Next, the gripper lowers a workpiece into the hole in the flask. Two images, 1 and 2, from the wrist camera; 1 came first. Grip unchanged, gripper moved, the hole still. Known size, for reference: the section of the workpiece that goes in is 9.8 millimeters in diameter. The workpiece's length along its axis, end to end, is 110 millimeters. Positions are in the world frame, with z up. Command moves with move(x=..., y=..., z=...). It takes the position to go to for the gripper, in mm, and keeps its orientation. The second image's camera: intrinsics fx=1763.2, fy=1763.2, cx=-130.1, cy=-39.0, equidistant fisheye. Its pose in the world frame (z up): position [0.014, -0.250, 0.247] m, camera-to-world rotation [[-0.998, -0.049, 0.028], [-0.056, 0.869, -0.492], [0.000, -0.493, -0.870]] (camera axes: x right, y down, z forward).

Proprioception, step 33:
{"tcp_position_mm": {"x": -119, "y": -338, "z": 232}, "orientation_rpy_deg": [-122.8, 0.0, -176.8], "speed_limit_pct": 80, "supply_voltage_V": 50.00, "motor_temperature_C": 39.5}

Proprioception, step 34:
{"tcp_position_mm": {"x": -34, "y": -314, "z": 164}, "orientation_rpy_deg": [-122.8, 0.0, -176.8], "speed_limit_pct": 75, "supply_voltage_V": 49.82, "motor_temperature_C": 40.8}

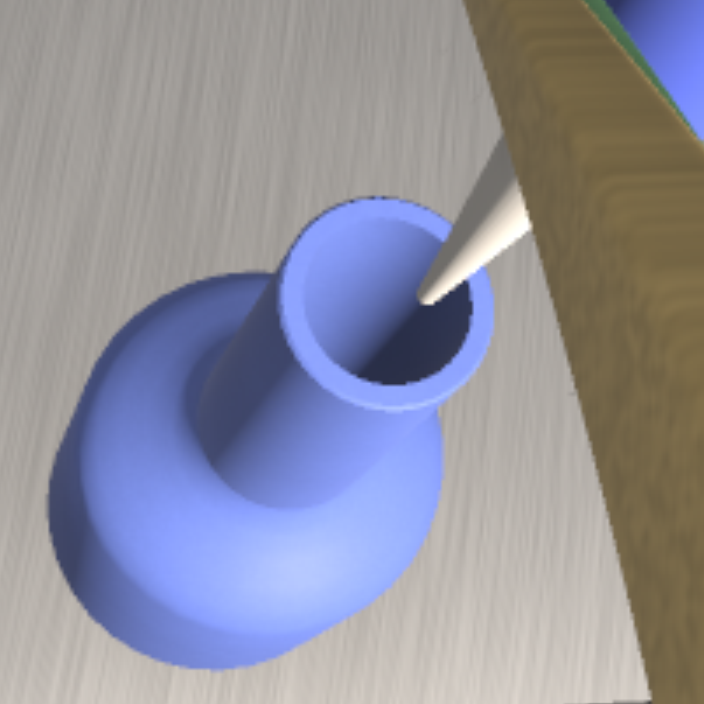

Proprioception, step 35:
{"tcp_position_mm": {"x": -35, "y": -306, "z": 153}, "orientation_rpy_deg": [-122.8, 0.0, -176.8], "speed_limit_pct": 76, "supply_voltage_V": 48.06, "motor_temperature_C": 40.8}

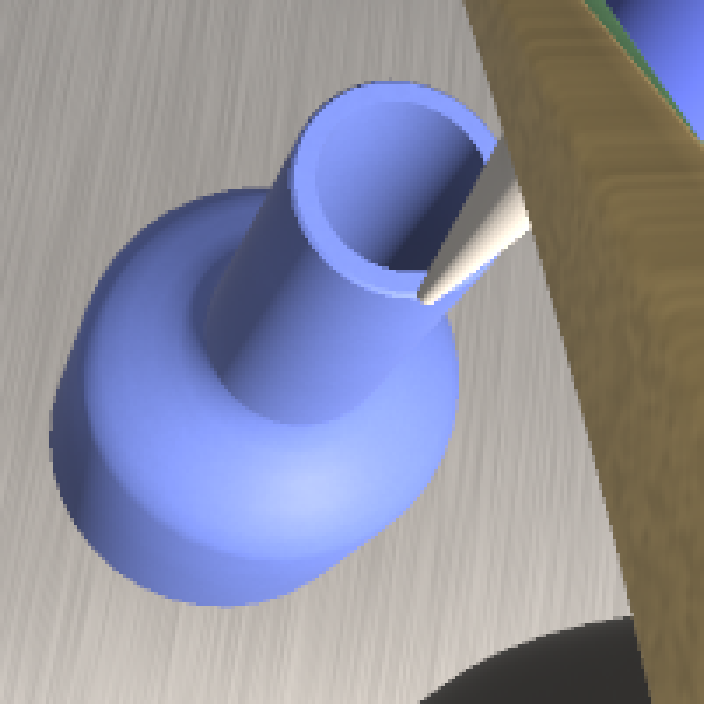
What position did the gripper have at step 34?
{"x": -34, "y": -314, "z": 164}
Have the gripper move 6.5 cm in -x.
move(x=-100, y=-306, z=153)
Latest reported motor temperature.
40.8 C
